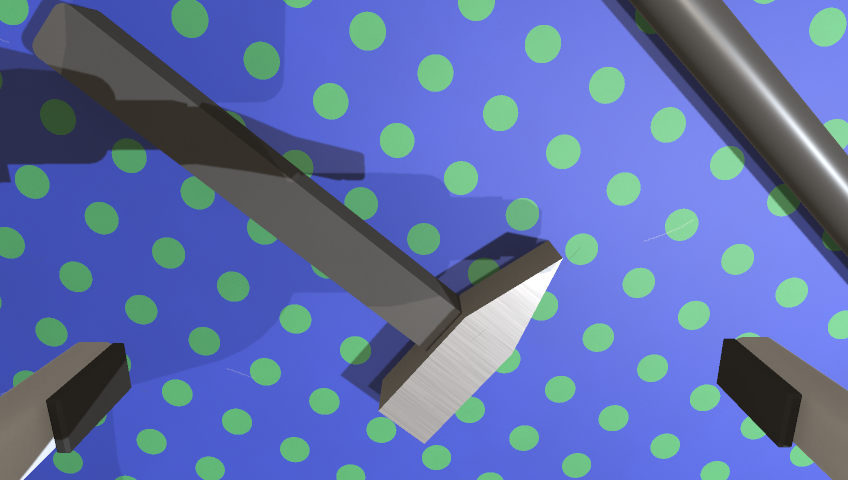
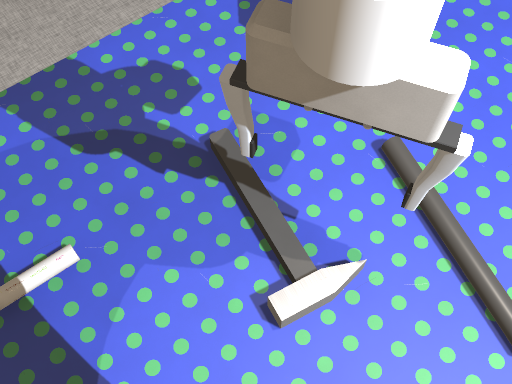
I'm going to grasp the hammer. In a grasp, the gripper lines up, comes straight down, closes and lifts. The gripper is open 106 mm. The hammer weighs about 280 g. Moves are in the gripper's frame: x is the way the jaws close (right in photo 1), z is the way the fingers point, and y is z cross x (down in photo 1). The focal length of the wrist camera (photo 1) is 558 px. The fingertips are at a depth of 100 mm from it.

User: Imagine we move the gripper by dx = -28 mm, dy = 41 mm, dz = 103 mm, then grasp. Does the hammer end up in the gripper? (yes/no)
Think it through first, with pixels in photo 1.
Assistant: Open fingertips: [209, 329] and [490, 327]
Their height above the table: 7 mm
Way in: a finger hits the hammer at [497, 334].
Answer: no
